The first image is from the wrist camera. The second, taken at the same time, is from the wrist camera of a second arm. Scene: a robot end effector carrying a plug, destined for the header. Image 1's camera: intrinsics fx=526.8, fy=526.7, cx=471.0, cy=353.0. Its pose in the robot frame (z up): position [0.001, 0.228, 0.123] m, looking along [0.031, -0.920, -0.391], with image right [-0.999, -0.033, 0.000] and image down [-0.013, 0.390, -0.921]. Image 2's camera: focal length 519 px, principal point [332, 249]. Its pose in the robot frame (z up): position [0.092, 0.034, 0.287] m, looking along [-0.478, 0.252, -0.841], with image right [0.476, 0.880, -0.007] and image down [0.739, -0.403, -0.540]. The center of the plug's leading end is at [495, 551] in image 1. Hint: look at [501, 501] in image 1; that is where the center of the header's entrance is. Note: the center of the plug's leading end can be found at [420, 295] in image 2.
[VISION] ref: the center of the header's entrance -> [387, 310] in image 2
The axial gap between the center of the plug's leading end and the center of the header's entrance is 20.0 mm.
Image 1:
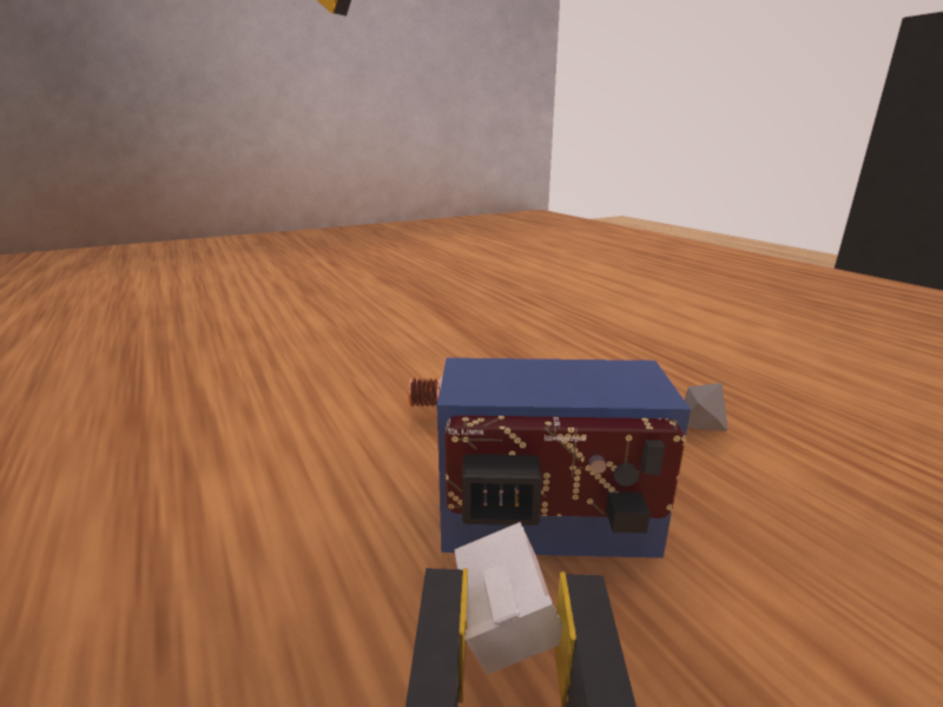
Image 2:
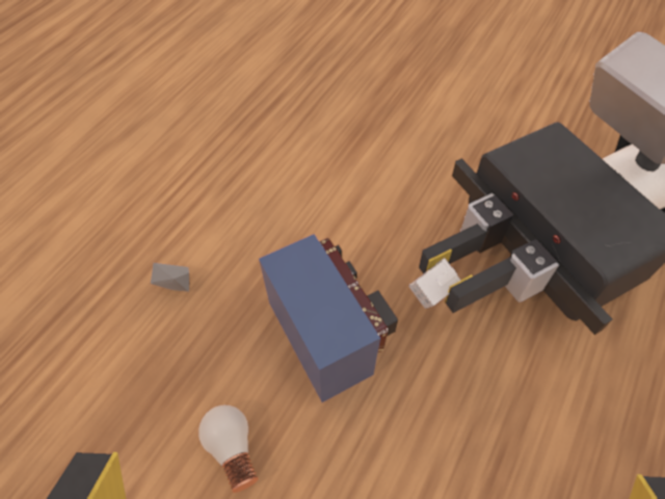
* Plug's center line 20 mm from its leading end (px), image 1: [516, 629]
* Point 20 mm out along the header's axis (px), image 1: [503, 559]
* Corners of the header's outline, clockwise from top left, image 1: [470, 482], [533, 484], [531, 520], [470, 518]
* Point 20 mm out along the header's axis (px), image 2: [418, 295]
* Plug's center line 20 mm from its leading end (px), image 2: [446, 275]
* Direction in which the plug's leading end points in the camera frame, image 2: [-0.78, 0.52, -0.36]
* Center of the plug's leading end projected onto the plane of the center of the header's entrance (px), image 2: [389, 311]
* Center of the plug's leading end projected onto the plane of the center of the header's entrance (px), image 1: [494, 494]
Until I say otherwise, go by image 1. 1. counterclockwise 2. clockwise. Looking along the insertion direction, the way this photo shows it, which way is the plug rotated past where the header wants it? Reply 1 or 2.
1
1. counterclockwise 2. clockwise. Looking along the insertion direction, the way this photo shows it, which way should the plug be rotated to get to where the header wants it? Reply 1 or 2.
2
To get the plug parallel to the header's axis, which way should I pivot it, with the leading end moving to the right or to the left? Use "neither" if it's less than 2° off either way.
Right
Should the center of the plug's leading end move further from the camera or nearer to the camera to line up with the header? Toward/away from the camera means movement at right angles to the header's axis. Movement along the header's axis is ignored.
Further
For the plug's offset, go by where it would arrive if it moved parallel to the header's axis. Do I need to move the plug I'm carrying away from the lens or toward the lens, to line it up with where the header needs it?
I need to move it away from the lens.
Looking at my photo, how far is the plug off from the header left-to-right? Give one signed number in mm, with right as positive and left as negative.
-2 mm
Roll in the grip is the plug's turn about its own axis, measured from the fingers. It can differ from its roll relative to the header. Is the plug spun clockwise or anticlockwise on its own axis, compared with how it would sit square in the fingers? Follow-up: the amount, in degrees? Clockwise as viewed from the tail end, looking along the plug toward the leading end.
Anticlockwise, 23°
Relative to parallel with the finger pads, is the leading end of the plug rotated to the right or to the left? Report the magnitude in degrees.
Left, 11°
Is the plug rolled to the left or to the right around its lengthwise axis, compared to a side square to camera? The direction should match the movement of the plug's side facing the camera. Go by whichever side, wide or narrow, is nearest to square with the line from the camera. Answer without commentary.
Left
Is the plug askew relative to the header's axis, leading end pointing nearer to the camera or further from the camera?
Nearer
